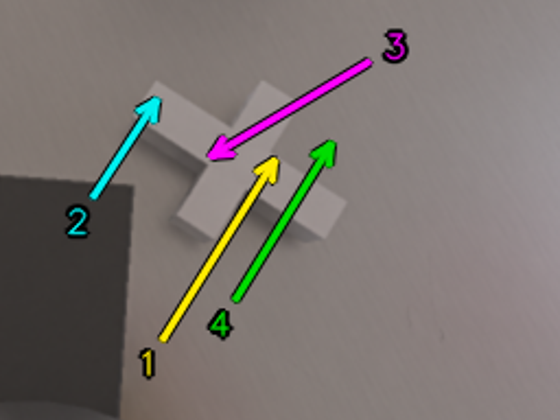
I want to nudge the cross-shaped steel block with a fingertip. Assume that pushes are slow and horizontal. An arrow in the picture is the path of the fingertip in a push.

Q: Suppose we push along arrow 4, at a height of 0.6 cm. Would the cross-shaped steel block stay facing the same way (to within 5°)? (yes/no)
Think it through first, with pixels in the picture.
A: The push goes from (235, 299) to (330, 144).
In the picture, it goes mostly up.
The center of mass is at (232, 163). Projected to the push's height, it's at (229, 166).
The push's line passes right of the center of mass.
Pushing up, right of the center of mass, turns it counterclockwise.
Answer: no
